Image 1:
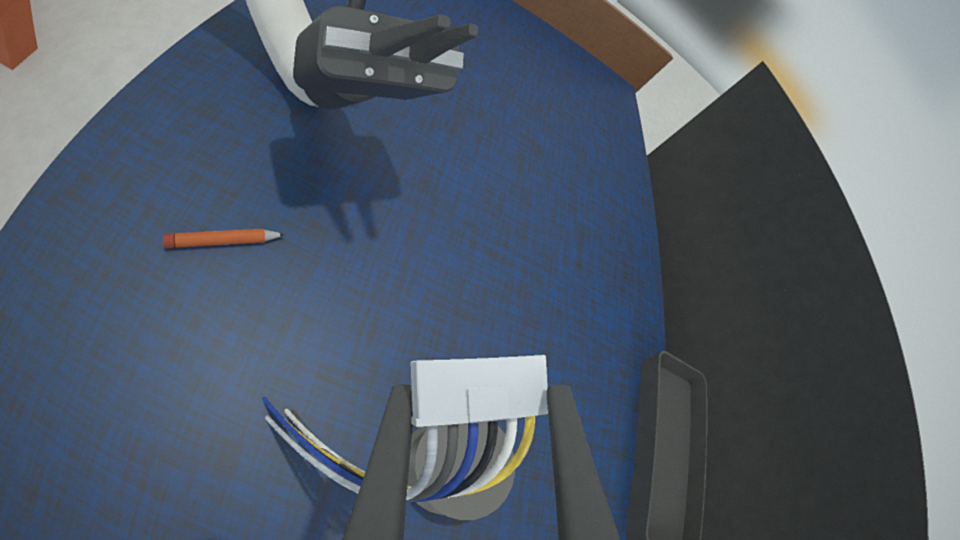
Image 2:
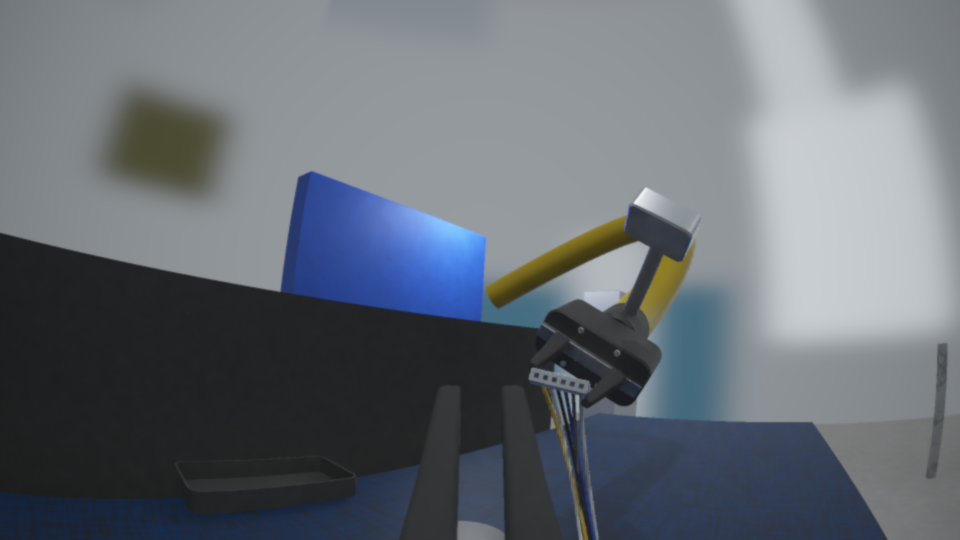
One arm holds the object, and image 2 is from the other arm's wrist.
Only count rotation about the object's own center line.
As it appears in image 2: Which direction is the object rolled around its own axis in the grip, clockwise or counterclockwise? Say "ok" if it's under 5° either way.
counterclockwise

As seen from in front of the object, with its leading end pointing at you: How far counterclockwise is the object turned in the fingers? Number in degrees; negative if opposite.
21
